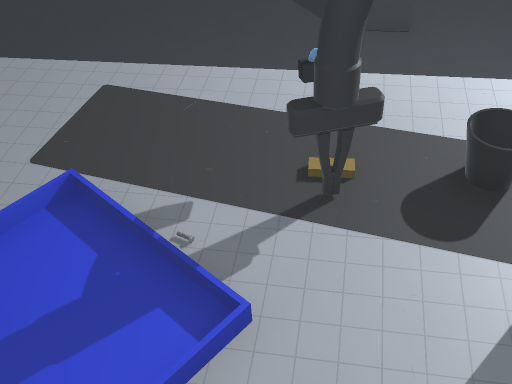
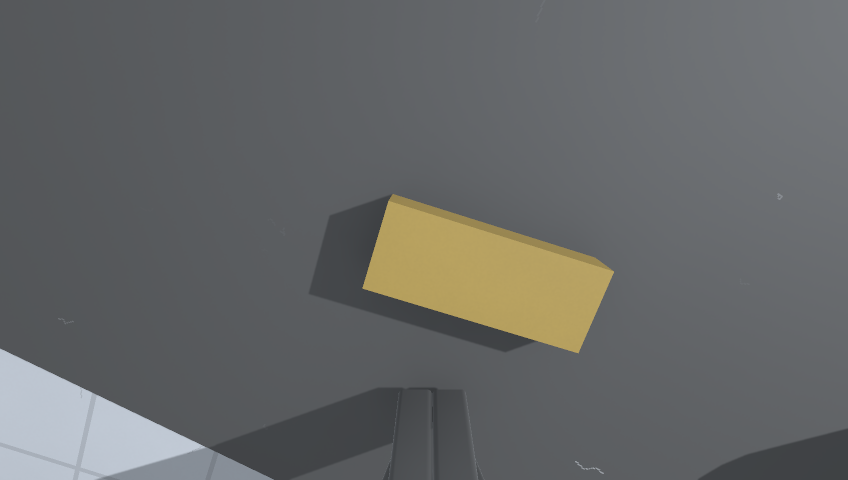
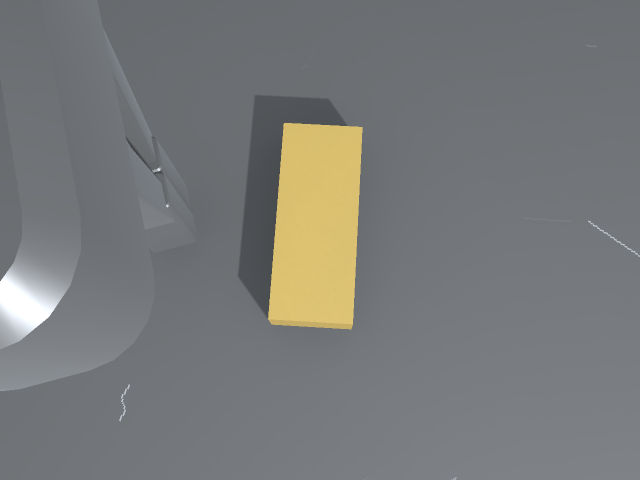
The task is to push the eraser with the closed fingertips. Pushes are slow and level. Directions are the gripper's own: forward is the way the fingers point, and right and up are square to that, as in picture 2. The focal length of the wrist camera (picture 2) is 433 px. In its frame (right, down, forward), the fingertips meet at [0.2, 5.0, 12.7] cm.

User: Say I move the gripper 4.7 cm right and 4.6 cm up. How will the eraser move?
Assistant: It slides, and turns counterclockwise by about 45° (seen from above).

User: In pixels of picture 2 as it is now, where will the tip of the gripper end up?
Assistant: [607, 256]
